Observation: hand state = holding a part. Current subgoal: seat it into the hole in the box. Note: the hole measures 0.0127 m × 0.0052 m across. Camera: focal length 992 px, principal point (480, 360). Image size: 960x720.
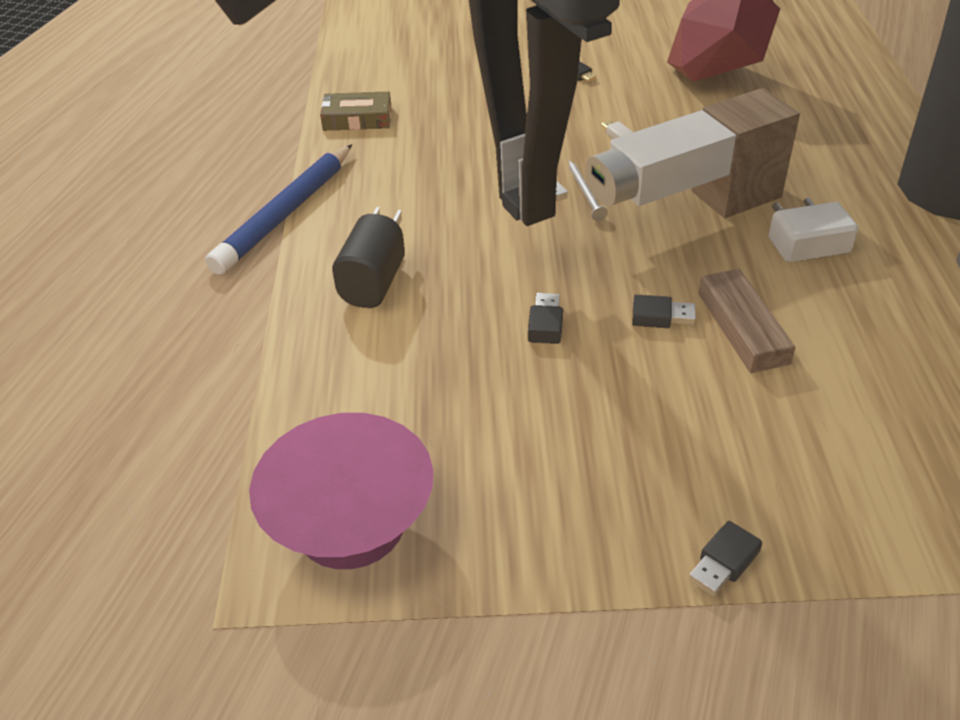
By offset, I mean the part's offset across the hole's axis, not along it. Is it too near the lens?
Yes
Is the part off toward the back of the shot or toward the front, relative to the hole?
Toward the front
